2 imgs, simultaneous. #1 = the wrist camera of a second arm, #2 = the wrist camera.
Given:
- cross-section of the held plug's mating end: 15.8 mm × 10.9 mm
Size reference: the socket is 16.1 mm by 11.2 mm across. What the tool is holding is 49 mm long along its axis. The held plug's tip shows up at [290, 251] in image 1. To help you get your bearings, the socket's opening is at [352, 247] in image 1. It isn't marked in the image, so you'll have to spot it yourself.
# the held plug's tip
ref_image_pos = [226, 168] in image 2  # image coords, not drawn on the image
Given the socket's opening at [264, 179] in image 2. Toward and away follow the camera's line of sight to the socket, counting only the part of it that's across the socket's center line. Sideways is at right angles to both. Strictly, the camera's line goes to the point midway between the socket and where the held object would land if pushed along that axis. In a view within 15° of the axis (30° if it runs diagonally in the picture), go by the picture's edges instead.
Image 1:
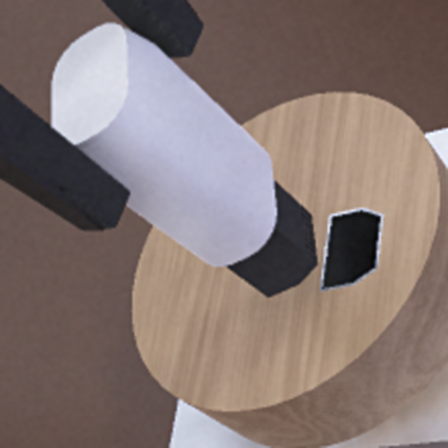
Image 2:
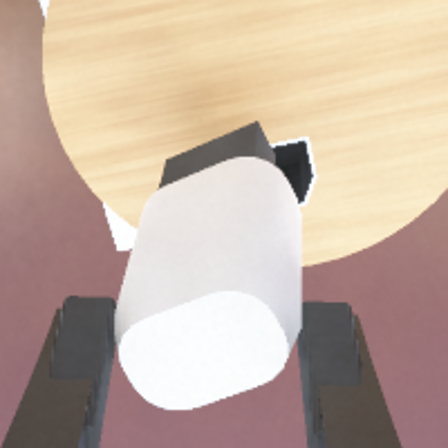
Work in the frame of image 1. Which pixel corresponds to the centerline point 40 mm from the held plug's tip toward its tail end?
[135, 122]
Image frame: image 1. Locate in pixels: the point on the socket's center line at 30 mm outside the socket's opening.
[259, 149]
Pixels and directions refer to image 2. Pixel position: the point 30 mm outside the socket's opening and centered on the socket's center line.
[270, 272]
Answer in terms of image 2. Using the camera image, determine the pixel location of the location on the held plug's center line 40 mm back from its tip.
[208, 309]
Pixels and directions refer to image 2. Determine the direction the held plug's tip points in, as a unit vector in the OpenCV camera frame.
[0.08, -0.46, 0.88]
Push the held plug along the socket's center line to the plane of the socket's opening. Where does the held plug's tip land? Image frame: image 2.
[226, 145]
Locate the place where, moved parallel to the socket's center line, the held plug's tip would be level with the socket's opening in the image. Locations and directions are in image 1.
[316, 275]
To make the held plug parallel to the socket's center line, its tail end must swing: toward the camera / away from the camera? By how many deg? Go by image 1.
Away, 2°
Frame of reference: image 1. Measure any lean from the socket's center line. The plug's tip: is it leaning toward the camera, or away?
away
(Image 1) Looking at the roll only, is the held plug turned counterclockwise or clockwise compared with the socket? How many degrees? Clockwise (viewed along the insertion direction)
Counterclockwise, 13°
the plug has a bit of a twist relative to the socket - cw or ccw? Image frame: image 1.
ccw
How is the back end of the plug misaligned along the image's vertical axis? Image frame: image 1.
Tilted down
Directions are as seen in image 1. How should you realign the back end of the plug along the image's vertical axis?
Tilt it up
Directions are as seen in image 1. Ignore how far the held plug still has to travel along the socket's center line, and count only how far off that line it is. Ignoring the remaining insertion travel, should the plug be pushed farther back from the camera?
No.
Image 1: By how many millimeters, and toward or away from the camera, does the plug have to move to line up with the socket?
2 mm toward the camera.
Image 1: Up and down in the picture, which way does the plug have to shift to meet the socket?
Up
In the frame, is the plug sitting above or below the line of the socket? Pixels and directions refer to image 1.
Below
